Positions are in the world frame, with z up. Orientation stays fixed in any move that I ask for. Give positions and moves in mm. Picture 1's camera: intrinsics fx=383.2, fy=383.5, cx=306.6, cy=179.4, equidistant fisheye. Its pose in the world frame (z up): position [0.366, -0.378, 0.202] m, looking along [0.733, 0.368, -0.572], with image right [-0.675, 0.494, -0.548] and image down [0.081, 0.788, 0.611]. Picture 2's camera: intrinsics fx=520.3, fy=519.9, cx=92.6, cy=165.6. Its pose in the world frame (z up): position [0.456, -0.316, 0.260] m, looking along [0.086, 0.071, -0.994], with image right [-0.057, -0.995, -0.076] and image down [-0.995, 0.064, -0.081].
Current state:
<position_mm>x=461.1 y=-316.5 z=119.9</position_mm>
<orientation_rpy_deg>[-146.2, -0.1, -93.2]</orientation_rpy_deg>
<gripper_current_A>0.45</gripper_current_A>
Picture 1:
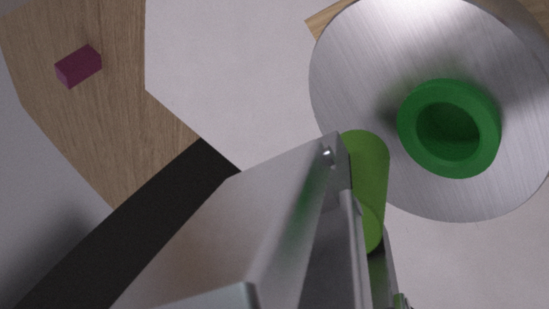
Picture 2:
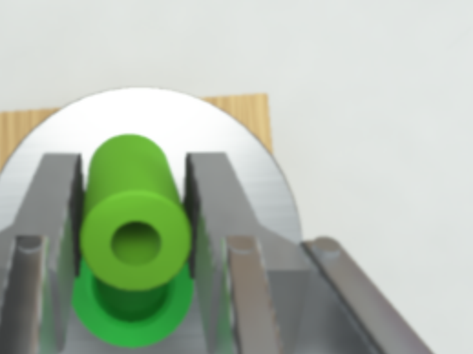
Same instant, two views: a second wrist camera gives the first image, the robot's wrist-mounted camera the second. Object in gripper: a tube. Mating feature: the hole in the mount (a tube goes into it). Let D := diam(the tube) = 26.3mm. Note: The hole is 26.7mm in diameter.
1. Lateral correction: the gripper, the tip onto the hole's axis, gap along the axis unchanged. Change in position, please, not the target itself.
x=-36.8 y=1.9 z=0.0
